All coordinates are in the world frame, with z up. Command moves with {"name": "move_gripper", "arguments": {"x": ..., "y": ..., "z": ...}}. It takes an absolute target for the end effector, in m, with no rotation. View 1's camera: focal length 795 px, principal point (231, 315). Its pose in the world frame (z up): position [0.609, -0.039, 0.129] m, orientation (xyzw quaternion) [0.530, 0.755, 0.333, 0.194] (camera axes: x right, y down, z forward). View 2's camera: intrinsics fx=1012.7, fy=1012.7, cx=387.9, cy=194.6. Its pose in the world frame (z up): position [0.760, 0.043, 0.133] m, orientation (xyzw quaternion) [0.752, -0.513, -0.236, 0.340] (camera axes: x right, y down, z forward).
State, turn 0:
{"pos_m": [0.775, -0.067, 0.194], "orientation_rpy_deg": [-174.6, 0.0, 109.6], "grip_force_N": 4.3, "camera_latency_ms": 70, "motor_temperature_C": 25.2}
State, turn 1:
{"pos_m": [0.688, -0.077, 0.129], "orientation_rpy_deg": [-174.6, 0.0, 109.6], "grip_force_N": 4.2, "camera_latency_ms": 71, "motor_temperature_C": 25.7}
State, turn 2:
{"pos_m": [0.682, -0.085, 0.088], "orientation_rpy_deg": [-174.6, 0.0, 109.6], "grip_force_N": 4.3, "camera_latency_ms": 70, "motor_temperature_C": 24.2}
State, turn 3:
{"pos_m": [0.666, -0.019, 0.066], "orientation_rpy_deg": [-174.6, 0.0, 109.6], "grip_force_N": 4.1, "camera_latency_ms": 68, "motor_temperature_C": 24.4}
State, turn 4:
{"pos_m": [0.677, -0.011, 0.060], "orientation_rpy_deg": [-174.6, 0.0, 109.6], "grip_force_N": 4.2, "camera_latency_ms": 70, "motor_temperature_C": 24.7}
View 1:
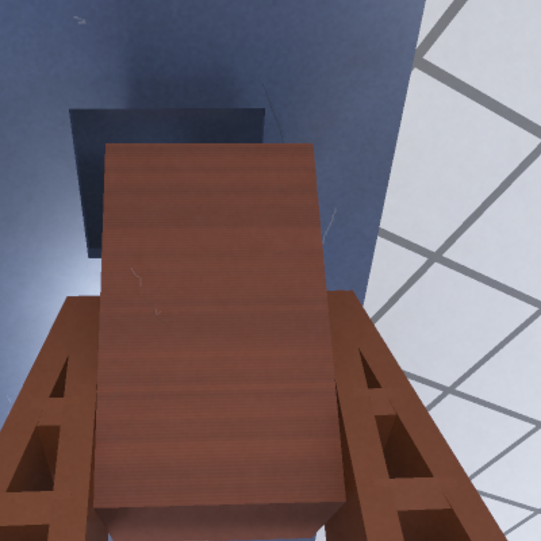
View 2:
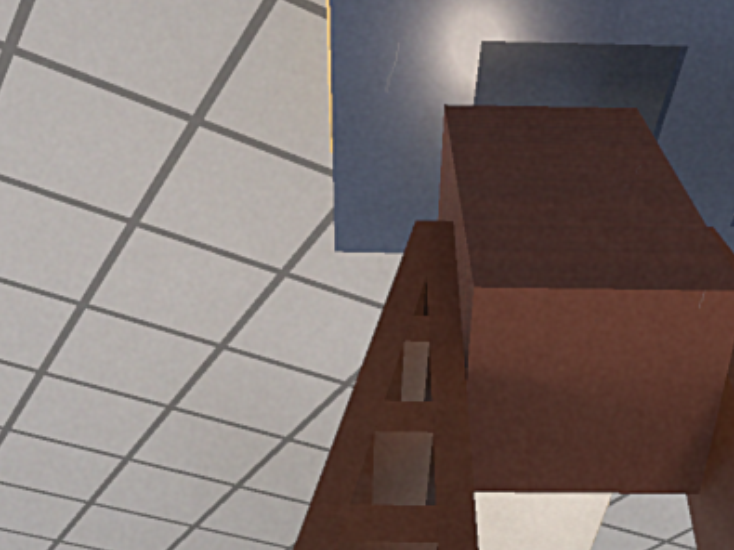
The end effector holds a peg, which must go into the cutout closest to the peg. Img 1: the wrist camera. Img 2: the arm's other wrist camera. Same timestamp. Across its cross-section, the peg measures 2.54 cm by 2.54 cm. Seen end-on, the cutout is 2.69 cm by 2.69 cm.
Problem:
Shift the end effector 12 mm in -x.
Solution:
{"name": "move_gripper", "arguments": {"x": 0.665, "y": -0.011, "z": 0.060}}
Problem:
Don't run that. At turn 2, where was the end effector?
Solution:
[0.682, -0.085, 0.088]
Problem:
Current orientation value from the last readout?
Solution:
[-174.6, 0.0, 109.6]
